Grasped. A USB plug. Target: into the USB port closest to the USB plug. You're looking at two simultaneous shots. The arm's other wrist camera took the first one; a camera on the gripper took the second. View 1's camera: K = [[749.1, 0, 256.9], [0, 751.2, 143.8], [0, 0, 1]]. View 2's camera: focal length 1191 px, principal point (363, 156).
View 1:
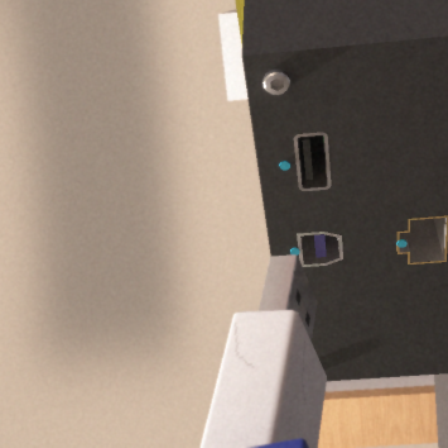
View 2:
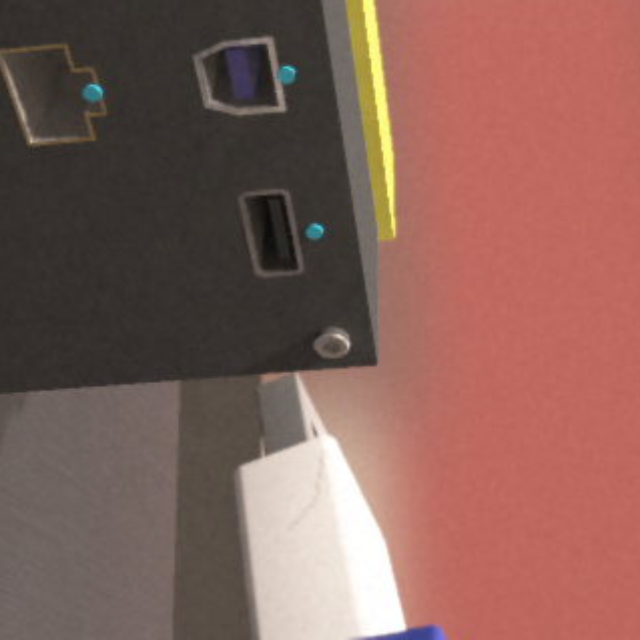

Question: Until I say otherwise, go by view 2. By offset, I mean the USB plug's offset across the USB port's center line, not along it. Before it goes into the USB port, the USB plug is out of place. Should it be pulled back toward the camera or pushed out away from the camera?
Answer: Pushed out

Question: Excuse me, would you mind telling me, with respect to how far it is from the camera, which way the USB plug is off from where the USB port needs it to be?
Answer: Too near the camera

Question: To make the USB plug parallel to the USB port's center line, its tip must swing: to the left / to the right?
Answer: right

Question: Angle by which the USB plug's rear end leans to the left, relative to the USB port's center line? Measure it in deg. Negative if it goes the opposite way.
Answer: -10

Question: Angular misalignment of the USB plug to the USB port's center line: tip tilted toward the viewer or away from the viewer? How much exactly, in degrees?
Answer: away, 6 degrees

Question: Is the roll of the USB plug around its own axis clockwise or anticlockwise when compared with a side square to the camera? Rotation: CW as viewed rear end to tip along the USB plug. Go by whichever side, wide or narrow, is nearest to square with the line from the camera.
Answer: anticlockwise

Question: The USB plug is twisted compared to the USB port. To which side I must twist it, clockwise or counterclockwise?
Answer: Clockwise

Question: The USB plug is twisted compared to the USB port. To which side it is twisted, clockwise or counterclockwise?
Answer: Counterclockwise

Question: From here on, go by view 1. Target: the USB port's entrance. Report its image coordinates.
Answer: (312, 162)

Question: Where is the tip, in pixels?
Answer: (294, 279)

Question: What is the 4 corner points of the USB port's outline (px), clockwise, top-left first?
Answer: (297, 137), (324, 134), (327, 186), (302, 188)

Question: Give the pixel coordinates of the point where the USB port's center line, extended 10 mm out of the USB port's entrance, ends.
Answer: (315, 197)

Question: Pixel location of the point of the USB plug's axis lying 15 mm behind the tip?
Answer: (278, 362)

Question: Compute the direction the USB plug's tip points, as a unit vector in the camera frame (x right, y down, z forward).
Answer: [0.19, -0.66, 0.73]

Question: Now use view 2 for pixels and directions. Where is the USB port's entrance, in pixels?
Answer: (271, 234)

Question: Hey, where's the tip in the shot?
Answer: (295, 417)

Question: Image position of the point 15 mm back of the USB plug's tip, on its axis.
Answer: (315, 531)

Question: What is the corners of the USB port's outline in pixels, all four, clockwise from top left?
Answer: (243, 196), (284, 193), (299, 270), (260, 273)

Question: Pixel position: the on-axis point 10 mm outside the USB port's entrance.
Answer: (266, 290)

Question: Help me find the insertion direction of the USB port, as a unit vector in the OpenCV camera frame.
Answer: [0.01, -0.60, 0.80]

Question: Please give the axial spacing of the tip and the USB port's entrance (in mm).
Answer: 29.3 mm

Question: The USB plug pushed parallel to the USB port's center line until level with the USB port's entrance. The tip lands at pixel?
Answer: (307, 232)

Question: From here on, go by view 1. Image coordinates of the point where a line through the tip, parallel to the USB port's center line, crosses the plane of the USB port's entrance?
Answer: (289, 164)

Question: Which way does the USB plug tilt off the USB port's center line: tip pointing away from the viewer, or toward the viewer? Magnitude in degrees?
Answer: toward, 4 degrees

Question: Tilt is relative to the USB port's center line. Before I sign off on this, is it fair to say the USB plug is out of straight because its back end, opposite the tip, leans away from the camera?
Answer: Yes
